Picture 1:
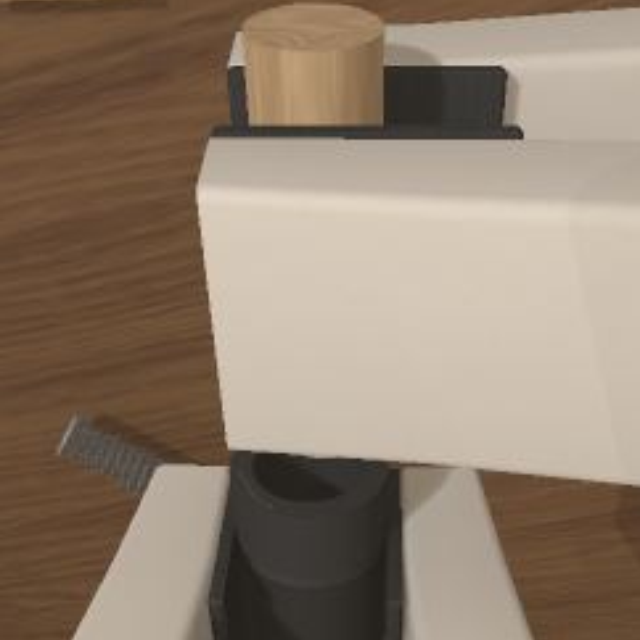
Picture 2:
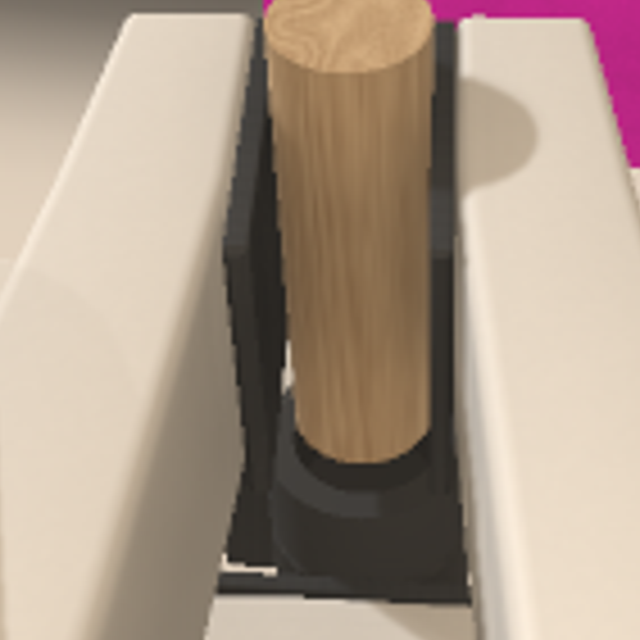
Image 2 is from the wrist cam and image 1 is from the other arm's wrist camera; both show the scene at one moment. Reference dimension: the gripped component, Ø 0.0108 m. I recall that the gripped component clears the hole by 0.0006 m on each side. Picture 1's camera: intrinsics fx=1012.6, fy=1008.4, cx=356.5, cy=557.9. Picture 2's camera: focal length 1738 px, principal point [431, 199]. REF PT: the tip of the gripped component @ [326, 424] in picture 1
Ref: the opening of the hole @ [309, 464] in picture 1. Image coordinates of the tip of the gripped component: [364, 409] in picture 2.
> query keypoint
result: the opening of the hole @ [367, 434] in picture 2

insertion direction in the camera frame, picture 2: [0.00, 0.74, 0.68]
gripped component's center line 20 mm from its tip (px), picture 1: [320, 244]
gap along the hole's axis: 5.4 mm
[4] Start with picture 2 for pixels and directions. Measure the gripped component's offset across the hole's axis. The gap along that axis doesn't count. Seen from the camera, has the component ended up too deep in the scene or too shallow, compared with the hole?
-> Too shallow
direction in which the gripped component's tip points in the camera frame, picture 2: [0.00, 0.74, 0.68]
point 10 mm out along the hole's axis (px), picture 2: [364, 351]
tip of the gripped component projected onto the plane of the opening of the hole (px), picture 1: [327, 464]
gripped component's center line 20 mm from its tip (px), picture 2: [356, 224]
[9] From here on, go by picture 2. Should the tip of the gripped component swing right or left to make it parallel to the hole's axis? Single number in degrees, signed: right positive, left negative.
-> 0
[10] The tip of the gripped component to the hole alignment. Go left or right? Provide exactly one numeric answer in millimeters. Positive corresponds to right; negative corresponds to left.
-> 0.2
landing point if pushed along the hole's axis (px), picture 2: [365, 452]
